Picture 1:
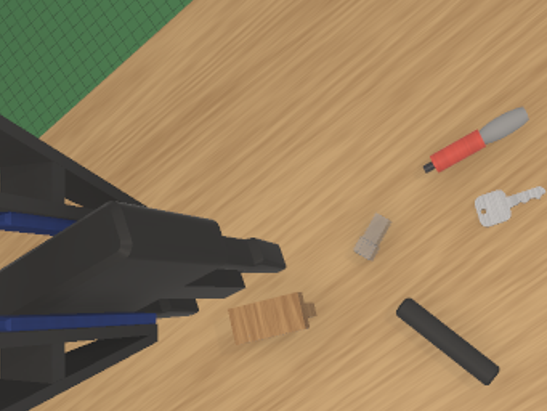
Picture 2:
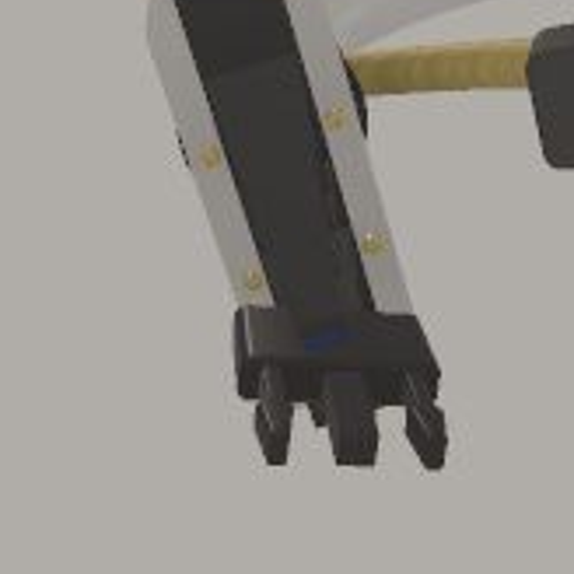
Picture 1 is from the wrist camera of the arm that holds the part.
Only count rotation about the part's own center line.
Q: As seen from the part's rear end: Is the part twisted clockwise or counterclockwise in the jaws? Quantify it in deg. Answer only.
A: Counterclockwise, 23 degrees
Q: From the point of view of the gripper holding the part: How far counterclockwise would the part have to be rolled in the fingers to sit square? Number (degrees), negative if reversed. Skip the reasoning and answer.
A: -23
